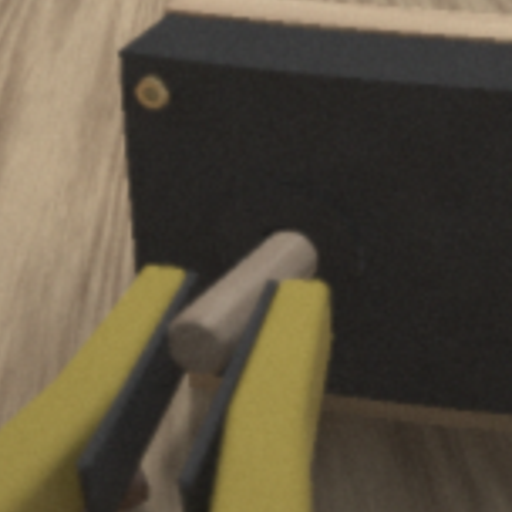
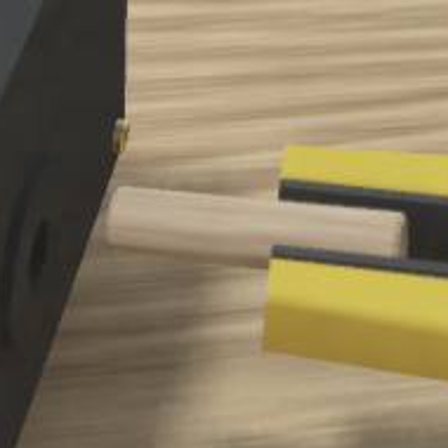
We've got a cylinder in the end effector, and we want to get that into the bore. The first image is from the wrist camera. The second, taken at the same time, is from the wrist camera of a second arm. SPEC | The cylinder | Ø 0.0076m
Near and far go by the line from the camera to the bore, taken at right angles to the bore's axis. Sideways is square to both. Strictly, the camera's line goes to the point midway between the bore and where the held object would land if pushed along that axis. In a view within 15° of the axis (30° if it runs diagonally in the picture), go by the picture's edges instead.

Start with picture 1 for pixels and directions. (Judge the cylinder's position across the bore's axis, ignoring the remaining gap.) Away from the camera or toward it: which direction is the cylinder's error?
Toward the camera.

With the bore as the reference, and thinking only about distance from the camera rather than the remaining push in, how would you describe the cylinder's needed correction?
Further from the camera

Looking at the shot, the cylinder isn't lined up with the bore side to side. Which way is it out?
Right

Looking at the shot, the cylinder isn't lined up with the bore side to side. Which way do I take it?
Left

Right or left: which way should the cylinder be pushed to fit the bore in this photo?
It should be pushed to the left.

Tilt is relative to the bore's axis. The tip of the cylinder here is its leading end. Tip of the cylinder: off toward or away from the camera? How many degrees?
Away, 7°

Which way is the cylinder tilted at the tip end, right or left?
Right

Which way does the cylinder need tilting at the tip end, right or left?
Left

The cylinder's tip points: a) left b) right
b
